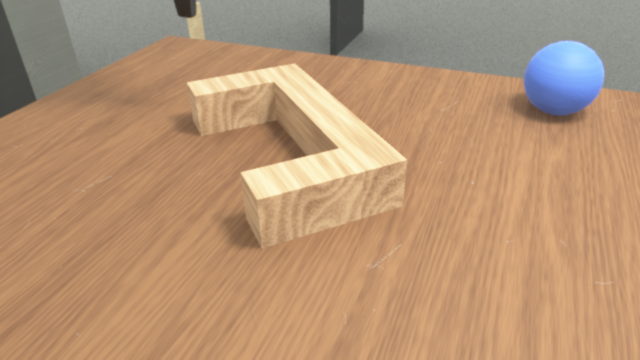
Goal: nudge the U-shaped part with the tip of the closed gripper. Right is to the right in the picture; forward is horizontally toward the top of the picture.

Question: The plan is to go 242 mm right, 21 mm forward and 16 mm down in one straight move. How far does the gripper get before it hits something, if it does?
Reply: All the way
